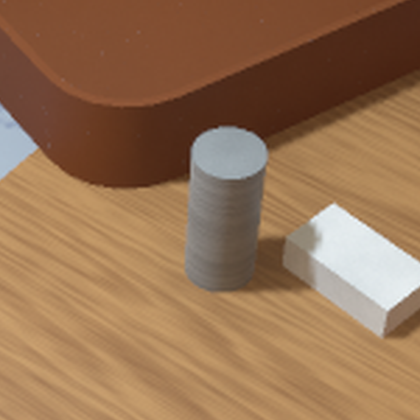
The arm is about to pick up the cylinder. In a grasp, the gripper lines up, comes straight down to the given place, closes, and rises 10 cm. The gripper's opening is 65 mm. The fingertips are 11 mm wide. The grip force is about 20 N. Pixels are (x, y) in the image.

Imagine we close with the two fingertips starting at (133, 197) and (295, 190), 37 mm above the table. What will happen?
It's held firmly, and lifts cleanly.
